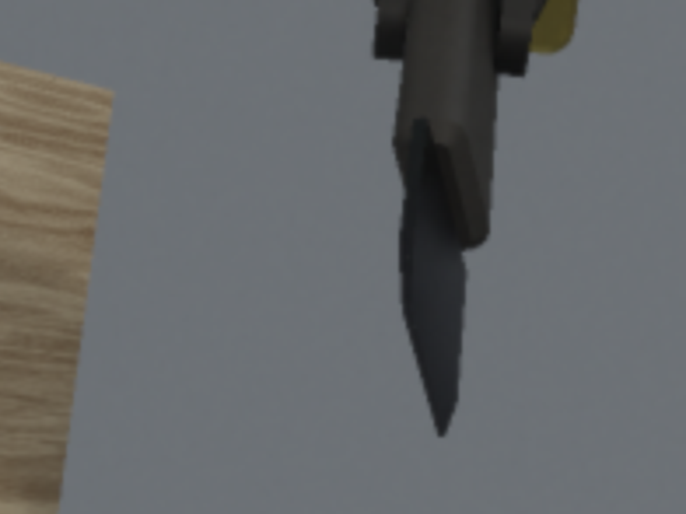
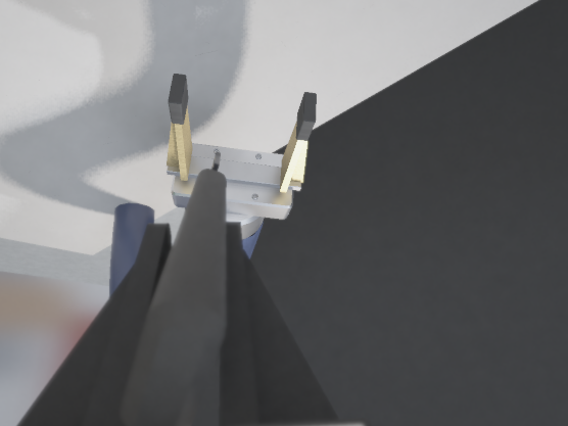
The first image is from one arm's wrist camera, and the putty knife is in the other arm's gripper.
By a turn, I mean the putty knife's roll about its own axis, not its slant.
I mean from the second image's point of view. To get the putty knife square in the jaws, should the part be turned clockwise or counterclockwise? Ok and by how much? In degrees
18° counterclockwise

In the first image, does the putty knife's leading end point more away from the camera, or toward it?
Toward

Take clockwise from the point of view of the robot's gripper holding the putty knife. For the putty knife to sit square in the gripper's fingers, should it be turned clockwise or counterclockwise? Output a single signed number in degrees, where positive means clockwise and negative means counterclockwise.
-18

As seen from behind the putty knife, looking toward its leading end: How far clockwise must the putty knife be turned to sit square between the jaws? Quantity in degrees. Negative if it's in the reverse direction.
-18

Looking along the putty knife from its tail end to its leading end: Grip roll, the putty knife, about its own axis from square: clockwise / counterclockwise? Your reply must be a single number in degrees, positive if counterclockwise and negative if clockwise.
-18
